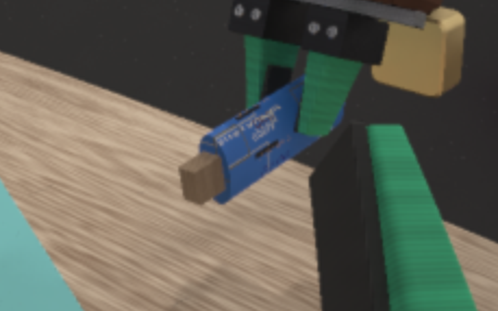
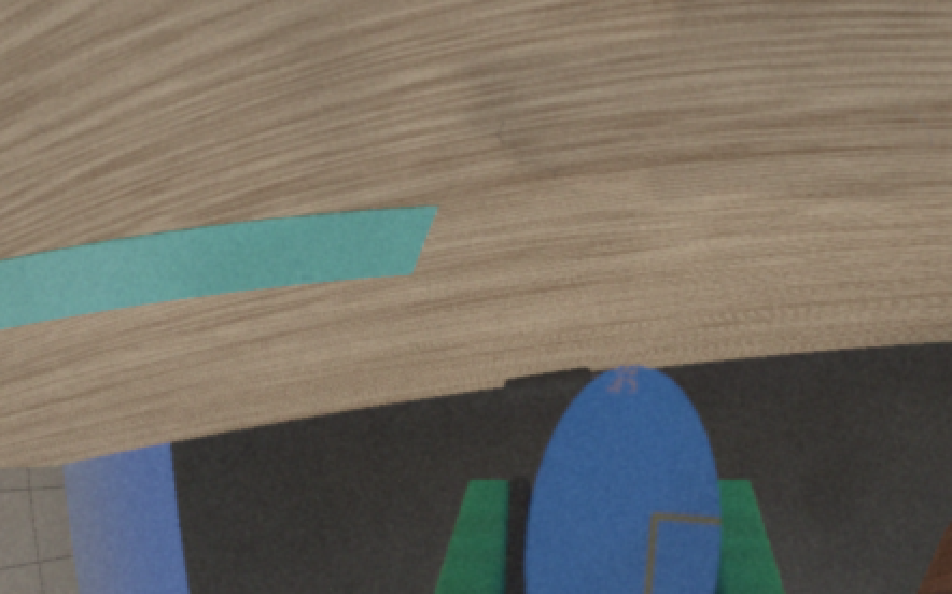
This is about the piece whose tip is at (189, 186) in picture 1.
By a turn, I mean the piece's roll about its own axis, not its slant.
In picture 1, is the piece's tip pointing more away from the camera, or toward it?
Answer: Toward
